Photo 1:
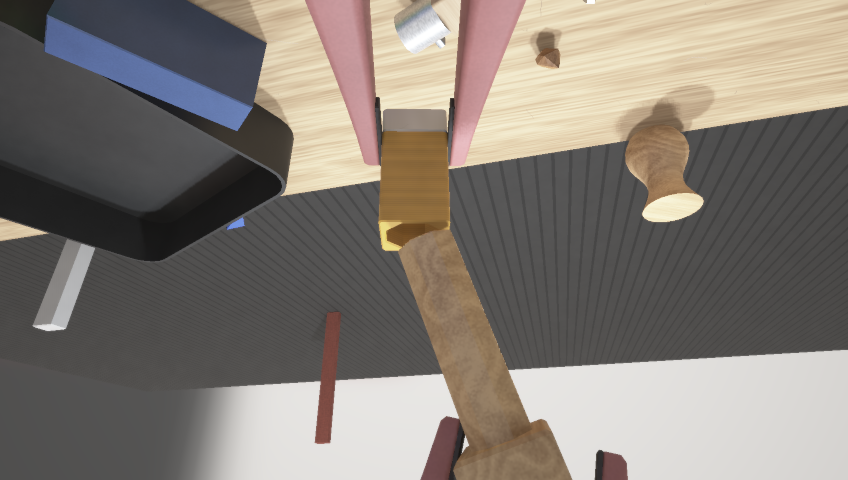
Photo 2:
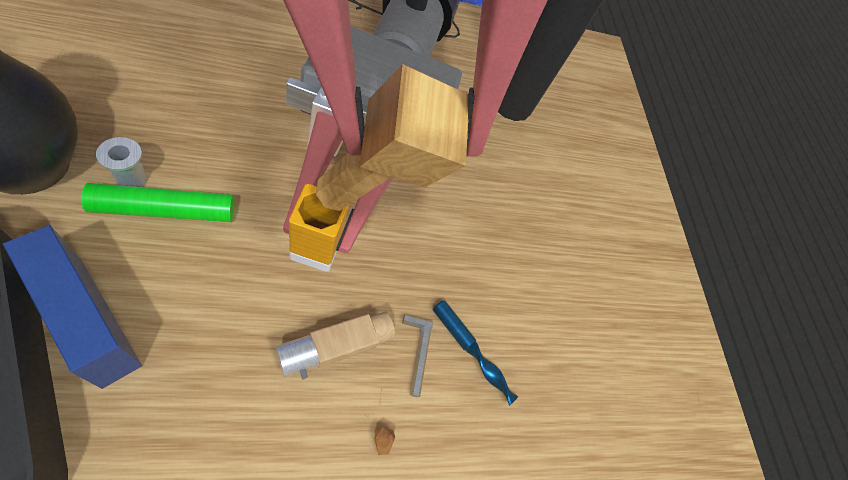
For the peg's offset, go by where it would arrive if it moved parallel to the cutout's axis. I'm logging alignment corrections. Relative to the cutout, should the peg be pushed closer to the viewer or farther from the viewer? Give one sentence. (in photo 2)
It should be pushed closer to the viewer.
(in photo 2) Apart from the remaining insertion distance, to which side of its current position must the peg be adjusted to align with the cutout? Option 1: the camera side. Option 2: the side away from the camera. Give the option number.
1
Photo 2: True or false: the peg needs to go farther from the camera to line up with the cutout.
False
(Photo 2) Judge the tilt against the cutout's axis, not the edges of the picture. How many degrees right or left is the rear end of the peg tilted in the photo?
18° right.
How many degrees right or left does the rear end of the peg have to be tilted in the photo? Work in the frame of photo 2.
18° left.
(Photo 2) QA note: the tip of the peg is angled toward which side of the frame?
Left
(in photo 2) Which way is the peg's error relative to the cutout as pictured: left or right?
Right
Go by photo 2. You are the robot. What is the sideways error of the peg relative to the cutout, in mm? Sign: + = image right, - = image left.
+4.6 mm
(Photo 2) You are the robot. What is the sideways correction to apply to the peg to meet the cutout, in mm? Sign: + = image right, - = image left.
-4.6 mm
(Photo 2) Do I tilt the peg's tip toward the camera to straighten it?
Yes.
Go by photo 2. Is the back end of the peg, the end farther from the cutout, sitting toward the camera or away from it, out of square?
Toward the camera
